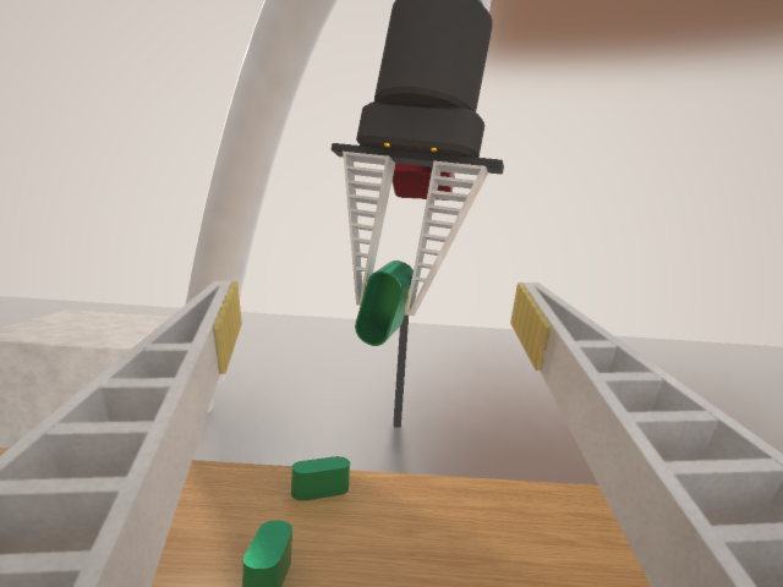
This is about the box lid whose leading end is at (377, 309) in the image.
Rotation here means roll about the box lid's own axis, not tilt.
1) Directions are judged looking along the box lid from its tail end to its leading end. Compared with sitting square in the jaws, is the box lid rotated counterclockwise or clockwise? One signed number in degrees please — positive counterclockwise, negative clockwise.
13
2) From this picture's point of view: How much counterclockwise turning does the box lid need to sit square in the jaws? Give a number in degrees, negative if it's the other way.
13
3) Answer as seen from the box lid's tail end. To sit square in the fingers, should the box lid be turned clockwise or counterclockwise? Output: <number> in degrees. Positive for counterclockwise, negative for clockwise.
-13
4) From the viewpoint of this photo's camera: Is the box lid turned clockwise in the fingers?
yes
